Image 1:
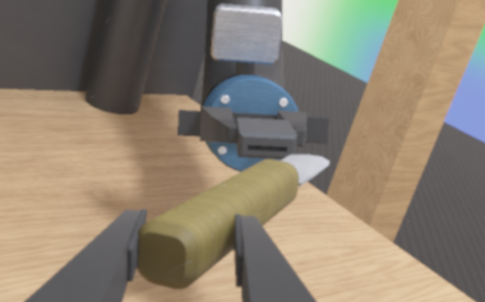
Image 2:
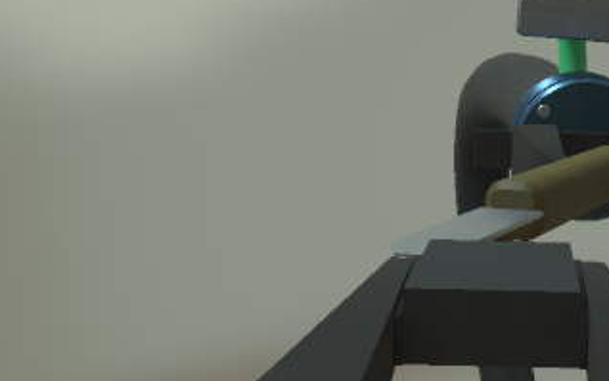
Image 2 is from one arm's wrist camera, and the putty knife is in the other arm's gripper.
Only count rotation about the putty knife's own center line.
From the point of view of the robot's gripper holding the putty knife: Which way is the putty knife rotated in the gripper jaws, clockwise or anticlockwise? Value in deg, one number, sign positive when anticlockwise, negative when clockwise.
-2

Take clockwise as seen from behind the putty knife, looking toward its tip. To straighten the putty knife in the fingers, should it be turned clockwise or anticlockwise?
anticlockwise

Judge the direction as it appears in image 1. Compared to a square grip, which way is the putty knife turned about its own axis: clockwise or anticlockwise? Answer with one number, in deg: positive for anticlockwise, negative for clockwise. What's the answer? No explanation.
-2

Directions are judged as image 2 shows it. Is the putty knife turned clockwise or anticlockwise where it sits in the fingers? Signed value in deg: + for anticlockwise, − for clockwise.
2
